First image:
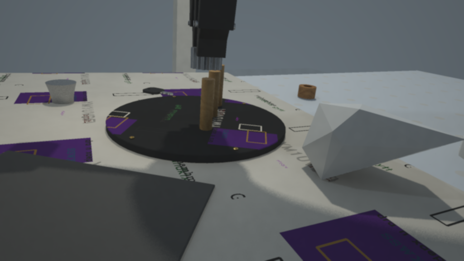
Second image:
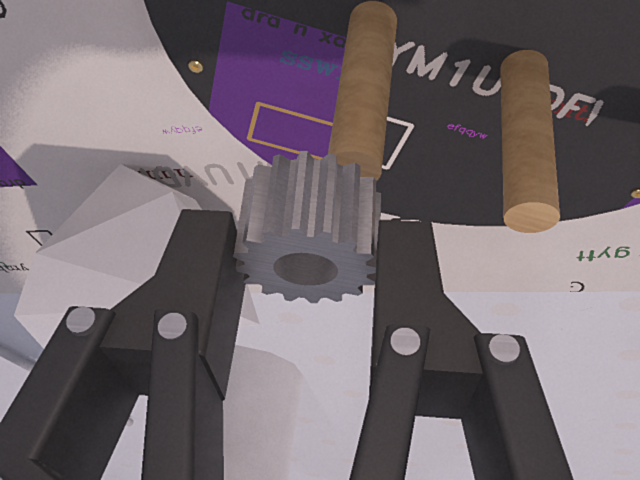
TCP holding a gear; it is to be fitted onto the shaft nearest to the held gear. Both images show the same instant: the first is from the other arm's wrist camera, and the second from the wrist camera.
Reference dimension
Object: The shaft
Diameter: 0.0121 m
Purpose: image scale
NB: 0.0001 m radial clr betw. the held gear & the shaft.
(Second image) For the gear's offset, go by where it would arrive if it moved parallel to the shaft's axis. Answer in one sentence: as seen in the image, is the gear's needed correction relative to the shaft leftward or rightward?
Its needed correction is rightward.

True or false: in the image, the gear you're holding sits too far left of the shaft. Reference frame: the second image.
True

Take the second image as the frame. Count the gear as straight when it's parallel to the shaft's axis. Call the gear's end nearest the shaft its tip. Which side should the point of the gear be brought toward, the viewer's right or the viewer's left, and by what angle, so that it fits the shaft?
The viewer's right, 4°

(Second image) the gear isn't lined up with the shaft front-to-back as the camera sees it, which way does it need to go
back, away from the camera

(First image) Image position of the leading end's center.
(206, 68)

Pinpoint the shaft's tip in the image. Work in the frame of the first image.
(208, 78)

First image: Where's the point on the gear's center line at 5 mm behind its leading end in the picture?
(206, 62)

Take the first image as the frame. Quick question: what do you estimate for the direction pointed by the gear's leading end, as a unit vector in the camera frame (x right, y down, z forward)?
[-0.07, 0.95, 0.29]

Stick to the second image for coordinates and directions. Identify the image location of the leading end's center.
(312, 195)

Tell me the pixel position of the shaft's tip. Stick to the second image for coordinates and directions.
(353, 169)

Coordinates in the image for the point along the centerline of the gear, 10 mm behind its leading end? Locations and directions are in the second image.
(308, 236)

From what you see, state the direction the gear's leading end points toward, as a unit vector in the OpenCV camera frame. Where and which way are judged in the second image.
[0.07, -0.84, 0.53]

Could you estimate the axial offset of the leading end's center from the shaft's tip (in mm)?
10.6

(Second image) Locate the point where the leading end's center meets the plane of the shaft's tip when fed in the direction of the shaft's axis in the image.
(319, 156)

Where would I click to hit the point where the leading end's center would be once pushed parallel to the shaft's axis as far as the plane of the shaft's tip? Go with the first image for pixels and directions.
(205, 80)

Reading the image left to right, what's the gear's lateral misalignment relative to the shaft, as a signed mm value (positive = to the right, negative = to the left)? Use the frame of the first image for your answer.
-2.5 mm
